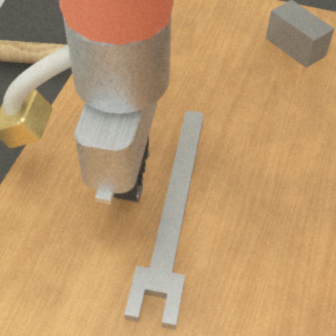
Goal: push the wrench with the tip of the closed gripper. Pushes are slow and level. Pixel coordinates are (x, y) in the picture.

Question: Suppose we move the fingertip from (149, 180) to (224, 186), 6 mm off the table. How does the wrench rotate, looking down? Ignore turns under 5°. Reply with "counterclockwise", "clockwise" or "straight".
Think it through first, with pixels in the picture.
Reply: In the picture, it goes mostly right.
The center of mass is at (173, 214).
The push's line passes above the center of mass.
Pushing right, above the center of mass, turns it clockwise.
Answer: clockwise
